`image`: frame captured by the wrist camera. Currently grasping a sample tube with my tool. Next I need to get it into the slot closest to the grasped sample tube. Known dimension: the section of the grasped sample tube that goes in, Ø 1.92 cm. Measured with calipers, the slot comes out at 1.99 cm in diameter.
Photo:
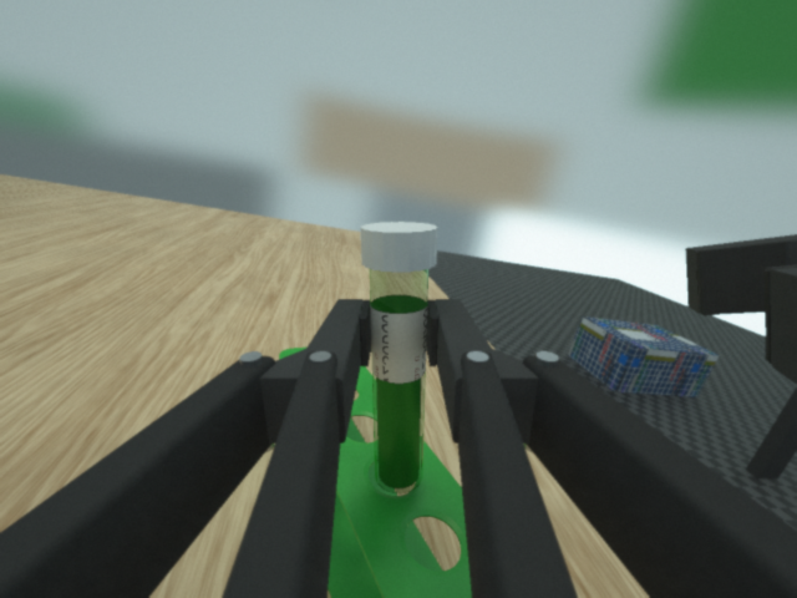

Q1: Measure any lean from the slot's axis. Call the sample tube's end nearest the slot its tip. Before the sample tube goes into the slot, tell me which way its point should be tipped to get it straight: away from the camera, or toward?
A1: Toward

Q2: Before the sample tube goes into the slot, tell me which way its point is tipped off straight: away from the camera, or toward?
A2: Away

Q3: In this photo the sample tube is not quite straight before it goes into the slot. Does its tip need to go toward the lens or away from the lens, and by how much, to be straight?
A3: Toward the lens, 2°

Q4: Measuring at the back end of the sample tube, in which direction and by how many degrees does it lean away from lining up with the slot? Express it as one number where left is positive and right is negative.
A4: +10°

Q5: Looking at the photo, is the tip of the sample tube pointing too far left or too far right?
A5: It's pointing too far right.

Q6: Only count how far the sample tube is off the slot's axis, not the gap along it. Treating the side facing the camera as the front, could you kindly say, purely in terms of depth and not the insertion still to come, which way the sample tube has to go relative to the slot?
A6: Toward the back

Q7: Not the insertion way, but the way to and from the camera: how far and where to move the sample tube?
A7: 2.5 mm farther from the camera

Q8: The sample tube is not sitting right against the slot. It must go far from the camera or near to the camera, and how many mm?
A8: Far from the camera, by 2.5 mm.

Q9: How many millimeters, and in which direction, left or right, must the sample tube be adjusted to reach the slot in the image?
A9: 2.7 mm, left
